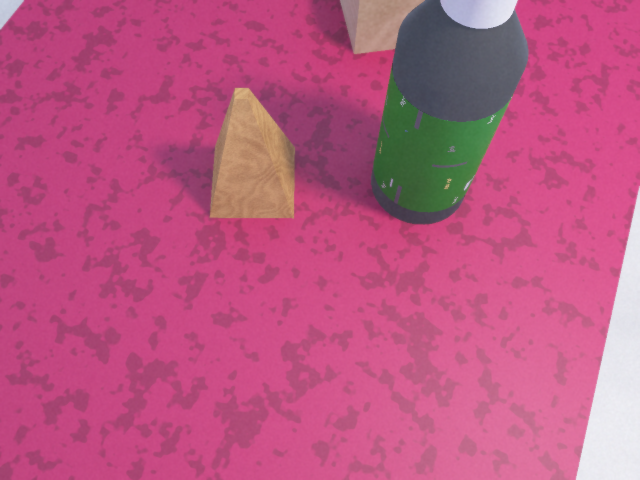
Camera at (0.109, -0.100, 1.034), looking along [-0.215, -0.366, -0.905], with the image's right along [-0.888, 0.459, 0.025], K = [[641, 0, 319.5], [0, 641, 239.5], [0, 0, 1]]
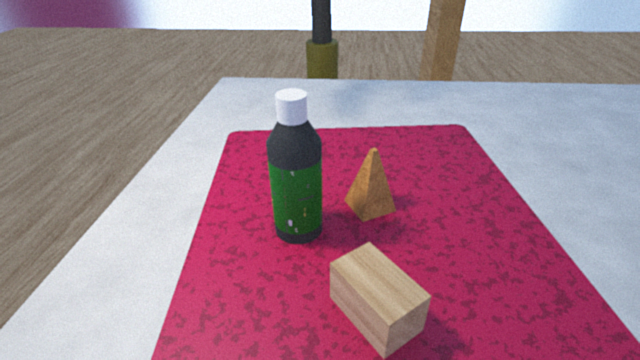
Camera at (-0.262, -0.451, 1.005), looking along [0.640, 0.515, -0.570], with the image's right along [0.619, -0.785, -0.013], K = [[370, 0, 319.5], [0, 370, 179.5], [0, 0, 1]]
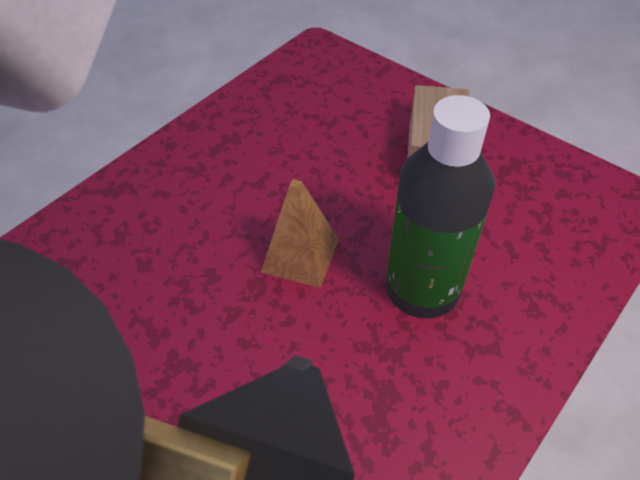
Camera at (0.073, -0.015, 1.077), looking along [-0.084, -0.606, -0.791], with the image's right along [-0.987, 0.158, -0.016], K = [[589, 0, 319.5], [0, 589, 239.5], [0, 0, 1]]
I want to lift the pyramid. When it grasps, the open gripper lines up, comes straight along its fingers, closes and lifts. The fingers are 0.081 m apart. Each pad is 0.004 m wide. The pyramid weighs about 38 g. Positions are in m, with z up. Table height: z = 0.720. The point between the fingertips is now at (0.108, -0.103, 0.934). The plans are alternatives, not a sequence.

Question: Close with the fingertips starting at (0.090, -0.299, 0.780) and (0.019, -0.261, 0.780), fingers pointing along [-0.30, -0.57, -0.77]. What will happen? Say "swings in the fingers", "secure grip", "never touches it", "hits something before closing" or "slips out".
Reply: secure grip

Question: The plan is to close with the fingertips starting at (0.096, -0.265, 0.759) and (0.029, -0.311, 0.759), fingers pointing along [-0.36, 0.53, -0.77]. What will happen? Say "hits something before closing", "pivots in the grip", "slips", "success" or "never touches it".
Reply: slips
